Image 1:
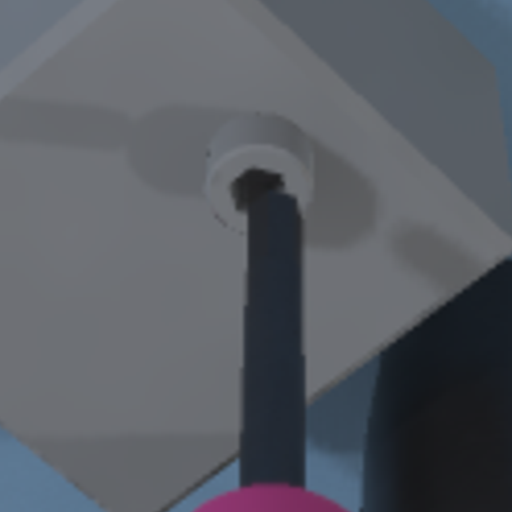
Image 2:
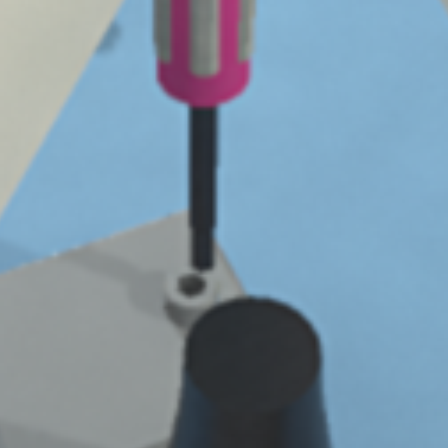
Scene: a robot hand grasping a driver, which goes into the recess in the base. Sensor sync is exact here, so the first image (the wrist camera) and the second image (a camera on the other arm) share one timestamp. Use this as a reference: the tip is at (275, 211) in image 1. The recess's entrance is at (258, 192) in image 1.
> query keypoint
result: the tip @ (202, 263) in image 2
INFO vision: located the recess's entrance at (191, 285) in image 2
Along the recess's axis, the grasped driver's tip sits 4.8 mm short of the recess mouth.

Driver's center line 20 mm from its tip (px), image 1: (273, 354)
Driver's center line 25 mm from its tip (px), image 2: (202, 159)

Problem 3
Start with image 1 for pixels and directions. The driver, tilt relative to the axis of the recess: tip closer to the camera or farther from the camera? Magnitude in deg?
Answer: 0°
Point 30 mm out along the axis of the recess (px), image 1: (250, 412)
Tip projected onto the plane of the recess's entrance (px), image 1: (276, 180)

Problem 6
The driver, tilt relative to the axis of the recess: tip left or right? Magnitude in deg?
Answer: 0°

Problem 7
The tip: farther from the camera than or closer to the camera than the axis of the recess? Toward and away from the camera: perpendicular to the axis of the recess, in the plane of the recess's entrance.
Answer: Closer
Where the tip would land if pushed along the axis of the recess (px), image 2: (202, 281)

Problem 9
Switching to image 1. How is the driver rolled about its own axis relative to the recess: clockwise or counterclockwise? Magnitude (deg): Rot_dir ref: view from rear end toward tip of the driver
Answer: 0°
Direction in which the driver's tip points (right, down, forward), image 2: [-0.02, 0.78, 0.63]

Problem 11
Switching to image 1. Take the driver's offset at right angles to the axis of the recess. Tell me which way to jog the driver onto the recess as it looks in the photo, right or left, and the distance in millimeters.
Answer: Left, 1.4 millimeters

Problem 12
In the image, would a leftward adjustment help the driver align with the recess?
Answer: Yes
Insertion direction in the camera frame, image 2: [-0.01, 0.78, 0.63]
